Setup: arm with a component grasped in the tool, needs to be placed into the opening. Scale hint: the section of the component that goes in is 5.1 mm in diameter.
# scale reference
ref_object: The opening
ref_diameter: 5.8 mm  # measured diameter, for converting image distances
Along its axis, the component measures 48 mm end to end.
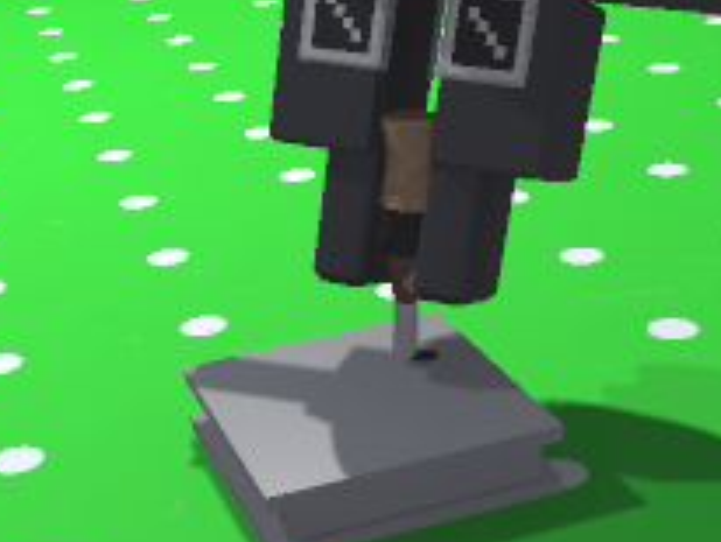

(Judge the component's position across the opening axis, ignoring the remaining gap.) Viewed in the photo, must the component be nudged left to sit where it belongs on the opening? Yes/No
No
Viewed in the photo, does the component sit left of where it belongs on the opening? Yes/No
Yes
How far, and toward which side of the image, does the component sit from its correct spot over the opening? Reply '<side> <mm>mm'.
left 4.3mm
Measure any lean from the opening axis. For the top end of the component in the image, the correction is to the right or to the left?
left
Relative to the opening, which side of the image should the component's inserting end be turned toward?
Right
